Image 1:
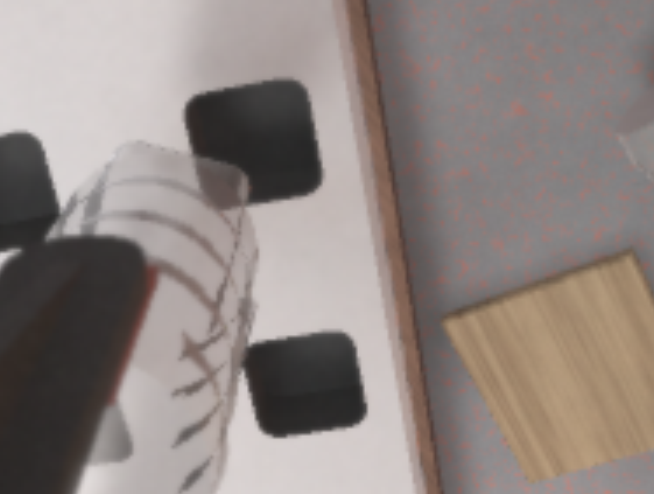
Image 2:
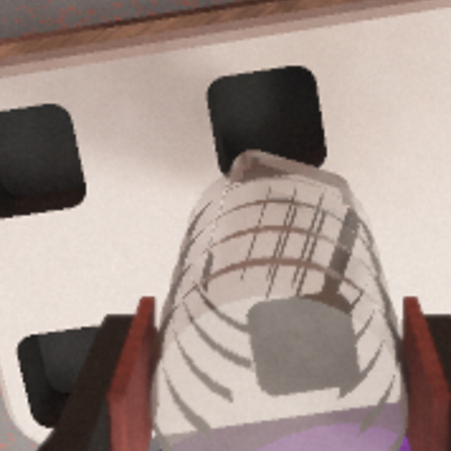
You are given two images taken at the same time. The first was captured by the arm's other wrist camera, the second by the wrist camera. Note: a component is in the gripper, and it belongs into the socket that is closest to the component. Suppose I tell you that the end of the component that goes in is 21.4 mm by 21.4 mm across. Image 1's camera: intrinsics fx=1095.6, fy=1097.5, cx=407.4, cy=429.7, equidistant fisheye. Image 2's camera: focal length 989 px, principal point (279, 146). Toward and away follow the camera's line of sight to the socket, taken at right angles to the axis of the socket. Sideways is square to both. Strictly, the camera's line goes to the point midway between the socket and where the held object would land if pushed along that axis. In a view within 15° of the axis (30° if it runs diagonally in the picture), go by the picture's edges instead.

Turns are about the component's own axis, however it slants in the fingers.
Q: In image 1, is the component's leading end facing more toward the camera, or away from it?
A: Away
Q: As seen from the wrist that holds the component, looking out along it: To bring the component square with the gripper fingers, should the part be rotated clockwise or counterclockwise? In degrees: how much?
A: Counterclockwise, 17.0°
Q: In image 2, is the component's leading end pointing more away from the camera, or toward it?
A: Away
